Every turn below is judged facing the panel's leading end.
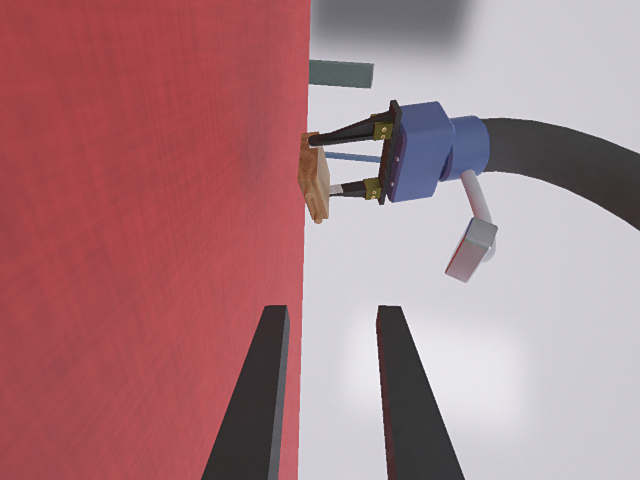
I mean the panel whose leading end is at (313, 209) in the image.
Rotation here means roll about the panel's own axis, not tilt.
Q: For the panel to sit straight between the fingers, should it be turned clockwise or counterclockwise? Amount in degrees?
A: Clockwise, 9°
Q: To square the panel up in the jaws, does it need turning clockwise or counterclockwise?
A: Clockwise
